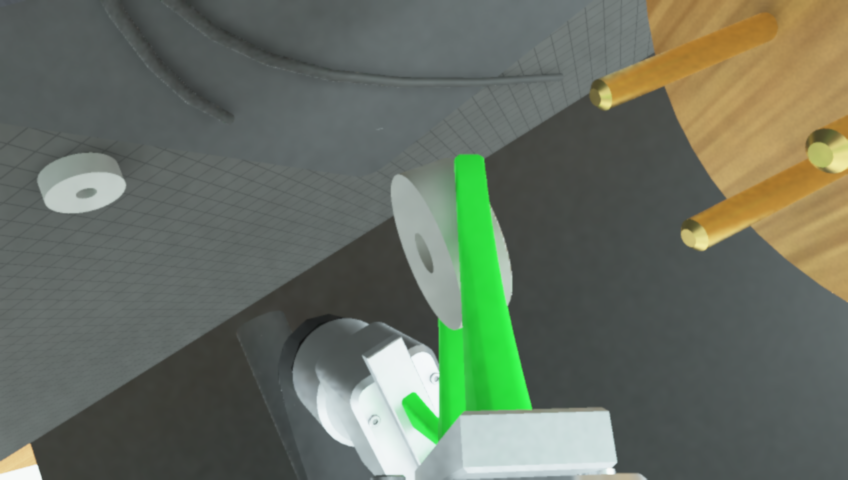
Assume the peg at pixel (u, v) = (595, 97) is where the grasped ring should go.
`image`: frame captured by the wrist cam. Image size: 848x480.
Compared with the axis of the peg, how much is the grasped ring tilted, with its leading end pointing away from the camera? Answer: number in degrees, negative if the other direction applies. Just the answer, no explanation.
-1
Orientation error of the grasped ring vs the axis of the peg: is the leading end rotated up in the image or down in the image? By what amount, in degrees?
down, 3 deg
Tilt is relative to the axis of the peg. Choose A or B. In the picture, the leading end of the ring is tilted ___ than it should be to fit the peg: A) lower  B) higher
A
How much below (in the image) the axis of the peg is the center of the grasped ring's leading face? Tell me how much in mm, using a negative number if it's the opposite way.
16.1
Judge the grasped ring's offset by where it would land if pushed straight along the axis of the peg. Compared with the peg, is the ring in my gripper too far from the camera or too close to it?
It's too close to the camera.
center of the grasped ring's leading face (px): [471, 234]
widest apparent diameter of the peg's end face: 18 px
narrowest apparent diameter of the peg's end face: 11 px
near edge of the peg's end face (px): [599, 94]
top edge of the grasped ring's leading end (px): [443, 159]
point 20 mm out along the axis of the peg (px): [519, 128]
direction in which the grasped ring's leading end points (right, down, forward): [0.90, -0.35, 0.25]
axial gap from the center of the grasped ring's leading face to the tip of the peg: 41.3 mm
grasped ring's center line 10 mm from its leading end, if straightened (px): [426, 254]
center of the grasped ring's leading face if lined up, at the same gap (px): [432, 164]
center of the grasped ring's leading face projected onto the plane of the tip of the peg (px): [634, 159]
